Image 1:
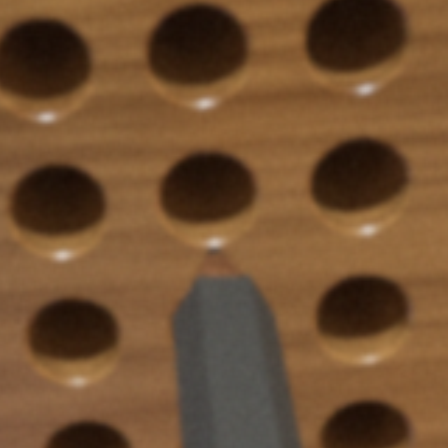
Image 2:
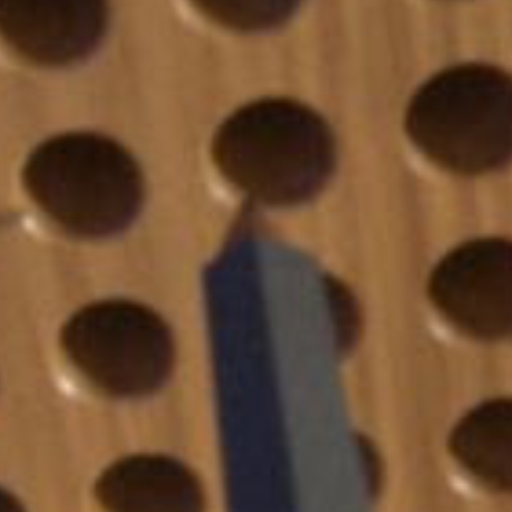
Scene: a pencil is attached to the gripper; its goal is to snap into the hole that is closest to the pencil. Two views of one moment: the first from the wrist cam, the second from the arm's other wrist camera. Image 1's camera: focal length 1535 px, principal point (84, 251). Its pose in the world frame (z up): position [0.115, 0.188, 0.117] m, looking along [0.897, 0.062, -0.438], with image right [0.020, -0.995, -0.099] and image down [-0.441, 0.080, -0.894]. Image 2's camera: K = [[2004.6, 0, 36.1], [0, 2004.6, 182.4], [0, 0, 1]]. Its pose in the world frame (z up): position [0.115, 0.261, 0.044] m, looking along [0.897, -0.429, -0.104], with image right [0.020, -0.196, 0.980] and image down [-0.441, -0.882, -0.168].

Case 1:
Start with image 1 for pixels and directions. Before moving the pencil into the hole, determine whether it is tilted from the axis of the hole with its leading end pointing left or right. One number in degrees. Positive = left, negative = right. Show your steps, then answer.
Leading end at (214, 250)
30 mm back along its center line: (234, 396)
If it were straight, that would be at (232, 395)
The difference has a component of 1.7 px right
At about 11.03 px/mm, that's 1.7 / 11.03 = 0.2 mm
Its tail end leans asin(0.2 / 30) = 0° that way
Final answer: 0
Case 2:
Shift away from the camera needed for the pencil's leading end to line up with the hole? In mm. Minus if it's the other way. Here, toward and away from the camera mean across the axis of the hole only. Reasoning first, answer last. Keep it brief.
Image 1: leading end at (214, 250), hole at (208, 198)
Image 2: leading end at (247, 202), hole at (271, 156)
Let g be the gap along the axis, d the offset away from image 1's camera, and s the offset to the right in image 1
s ≈ -0.1 mm
In image 1 it looks 5.6 mm out along the axis: 0.41 g + 0.91 d = 5.6
In image 2 it looks -2.7 mm across the axis (right is positive): -1.0 d + 0.02 s = -2.7
Solving: g = 7.7 mm, d = 2.7 mm
Final answer: -2.7
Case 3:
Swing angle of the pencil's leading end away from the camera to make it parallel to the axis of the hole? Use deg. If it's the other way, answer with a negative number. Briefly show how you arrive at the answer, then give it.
If it were straight, the pencil would be seen about 26° from end-on
It's seen about 27° from end-on
Its tail end leans 27 - 26 = 1° away from the camera, so its leading end points toward the camera
Final answer: +1
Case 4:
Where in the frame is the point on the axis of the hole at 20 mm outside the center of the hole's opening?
(218, 280)
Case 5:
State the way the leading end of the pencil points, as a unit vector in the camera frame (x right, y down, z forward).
[0.01, -0.45, 0.90]
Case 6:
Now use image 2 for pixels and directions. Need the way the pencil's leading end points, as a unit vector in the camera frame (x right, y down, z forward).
[0.02, -0.45, 0.89]
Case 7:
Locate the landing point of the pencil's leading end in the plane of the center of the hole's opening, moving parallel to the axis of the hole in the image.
(240, 162)
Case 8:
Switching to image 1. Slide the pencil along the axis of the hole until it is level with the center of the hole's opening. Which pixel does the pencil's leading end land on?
(210, 220)
